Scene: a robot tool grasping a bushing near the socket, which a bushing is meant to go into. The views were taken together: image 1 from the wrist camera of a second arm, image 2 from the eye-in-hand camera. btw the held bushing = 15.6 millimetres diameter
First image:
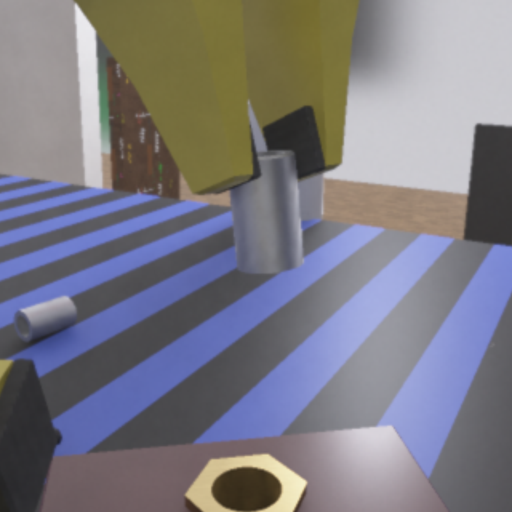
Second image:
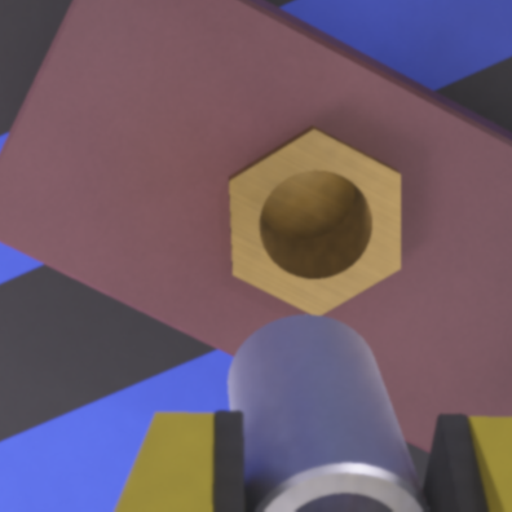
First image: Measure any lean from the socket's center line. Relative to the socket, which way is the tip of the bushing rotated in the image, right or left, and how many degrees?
Right, 6.2 degrees
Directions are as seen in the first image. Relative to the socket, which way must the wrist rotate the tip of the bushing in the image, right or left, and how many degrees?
Left, 6.2 degrees
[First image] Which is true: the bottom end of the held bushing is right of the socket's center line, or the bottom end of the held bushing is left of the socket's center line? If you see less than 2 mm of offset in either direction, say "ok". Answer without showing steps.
right
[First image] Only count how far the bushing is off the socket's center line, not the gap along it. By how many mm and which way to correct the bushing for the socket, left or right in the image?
4.8 mm left
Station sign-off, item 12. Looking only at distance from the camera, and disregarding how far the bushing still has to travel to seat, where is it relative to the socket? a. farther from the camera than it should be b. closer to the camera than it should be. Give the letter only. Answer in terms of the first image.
a
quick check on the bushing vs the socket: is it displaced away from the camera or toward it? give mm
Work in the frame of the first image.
away from the camera, 4.1 mm
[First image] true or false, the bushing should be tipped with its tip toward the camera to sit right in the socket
false
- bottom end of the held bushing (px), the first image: (270, 264)
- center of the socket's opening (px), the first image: (246, 488)
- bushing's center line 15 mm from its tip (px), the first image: (264, 201)
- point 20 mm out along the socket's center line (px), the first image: (247, 417)
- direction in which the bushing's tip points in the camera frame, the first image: [0.09, 0.97, 0.21]
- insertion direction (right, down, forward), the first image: [-0.02, 0.96, 0.27]
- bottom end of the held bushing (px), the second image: (302, 381)
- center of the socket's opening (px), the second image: (315, 225)
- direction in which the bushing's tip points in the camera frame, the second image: [-0.04, -0.36, 0.93]
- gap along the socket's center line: 57.9 mm
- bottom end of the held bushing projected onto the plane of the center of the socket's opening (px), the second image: (275, 227)
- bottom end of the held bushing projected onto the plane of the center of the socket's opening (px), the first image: (266, 478)
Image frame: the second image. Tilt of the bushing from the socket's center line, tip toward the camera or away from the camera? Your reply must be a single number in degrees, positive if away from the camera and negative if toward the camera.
-7.1
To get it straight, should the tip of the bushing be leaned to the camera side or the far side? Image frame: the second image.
Lean it 7.1° to the far side.
